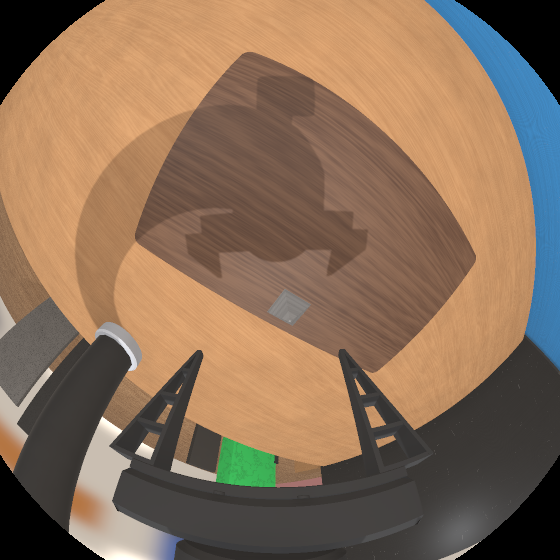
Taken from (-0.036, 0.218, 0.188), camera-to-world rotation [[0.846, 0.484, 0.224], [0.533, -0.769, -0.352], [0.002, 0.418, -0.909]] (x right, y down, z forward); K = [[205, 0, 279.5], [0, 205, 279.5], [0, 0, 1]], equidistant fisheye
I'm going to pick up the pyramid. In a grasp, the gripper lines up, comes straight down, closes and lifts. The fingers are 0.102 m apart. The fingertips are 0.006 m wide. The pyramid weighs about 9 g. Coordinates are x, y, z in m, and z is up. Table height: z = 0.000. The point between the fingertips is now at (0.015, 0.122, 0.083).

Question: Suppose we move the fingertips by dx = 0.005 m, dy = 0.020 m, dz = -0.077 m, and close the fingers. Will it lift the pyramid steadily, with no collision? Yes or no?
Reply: No

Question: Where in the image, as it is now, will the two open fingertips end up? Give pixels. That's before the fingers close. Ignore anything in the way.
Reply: (236, 290) and (336, 288)

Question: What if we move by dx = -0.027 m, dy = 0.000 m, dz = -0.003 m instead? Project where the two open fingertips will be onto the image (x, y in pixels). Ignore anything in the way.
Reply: (172, 333) and (309, 336)

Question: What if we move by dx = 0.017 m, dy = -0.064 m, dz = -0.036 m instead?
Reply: (208, 369) and (302, 371)

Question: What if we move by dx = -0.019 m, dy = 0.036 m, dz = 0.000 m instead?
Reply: (193, 308) and (352, 306)

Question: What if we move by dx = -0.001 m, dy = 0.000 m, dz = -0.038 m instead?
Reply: (214, 323) and (328, 321)
